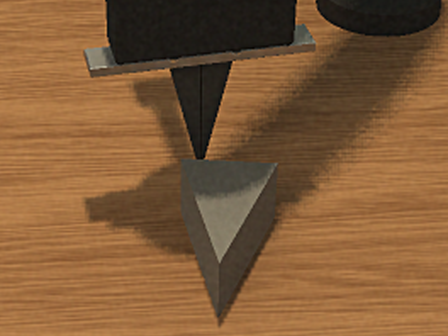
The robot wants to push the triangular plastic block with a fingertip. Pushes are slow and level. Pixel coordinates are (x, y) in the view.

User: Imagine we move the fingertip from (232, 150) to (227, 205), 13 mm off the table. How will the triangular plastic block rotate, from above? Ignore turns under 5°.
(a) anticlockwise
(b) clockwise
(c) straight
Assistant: c
